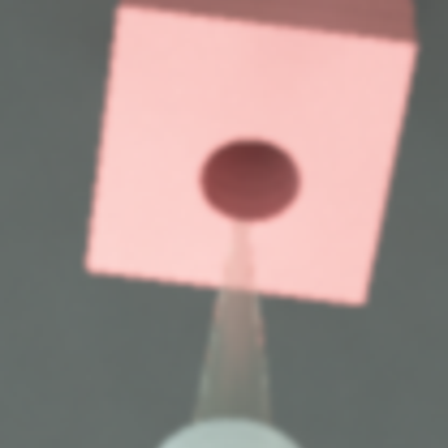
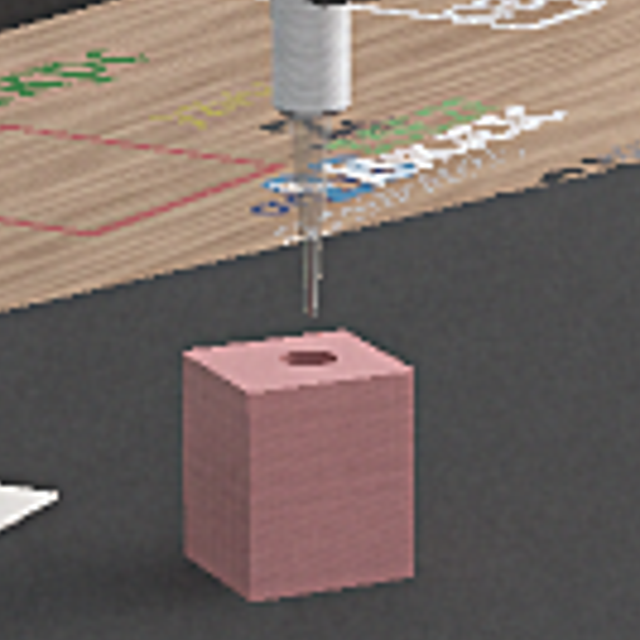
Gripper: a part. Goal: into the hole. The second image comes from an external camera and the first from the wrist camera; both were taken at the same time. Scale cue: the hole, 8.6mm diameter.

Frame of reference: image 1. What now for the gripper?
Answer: It's lined up and straight, so slide it straight in.
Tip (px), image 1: (241, 228)
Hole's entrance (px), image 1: (250, 181)
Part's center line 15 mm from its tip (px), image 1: (236, 338)
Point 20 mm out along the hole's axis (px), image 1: (244, 322)
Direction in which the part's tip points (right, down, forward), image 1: [0.04, -0.52, 0.85]
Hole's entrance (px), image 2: (307, 358)
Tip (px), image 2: (311, 314)
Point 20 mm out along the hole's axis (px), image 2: (306, 225)
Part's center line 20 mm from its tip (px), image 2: (310, 181)
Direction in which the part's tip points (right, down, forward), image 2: [0.01, 0.96, 0.29]
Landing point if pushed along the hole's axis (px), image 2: (311, 358)
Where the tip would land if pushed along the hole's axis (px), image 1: (243, 183)
